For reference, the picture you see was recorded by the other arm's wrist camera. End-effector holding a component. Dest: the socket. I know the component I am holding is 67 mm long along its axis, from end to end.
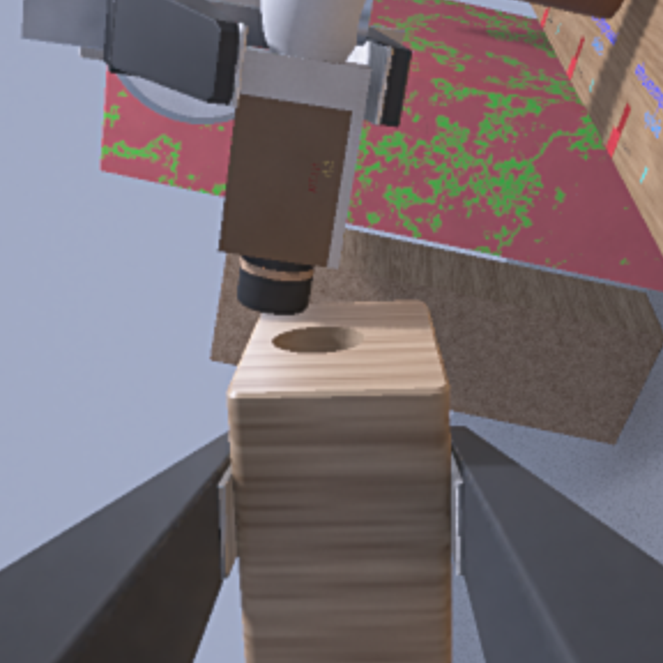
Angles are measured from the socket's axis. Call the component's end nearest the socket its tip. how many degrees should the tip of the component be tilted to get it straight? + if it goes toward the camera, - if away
+5°
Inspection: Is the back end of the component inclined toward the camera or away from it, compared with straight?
The back end is inclined 5° toward the camera.
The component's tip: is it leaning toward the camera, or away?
away
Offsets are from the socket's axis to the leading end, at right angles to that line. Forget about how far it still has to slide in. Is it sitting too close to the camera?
No
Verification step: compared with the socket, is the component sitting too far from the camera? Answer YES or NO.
YES
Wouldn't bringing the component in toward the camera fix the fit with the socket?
Yes
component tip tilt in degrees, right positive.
-11
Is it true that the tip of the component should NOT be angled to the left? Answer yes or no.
yes
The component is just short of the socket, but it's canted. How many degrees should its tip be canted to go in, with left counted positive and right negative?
-11°
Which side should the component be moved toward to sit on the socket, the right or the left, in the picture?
right
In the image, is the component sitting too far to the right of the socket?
No
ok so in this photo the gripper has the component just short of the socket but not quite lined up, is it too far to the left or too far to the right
too far to the left
